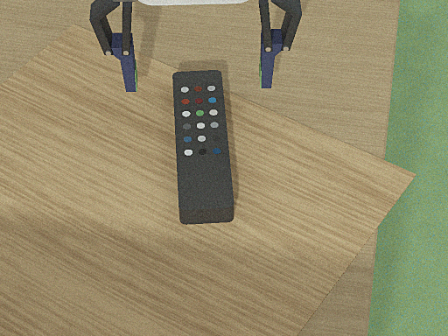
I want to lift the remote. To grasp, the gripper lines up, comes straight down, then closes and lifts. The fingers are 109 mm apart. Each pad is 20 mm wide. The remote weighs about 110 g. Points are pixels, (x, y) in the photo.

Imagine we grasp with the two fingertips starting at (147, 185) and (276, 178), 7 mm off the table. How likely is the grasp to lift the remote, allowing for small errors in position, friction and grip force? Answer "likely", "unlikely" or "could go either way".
likely
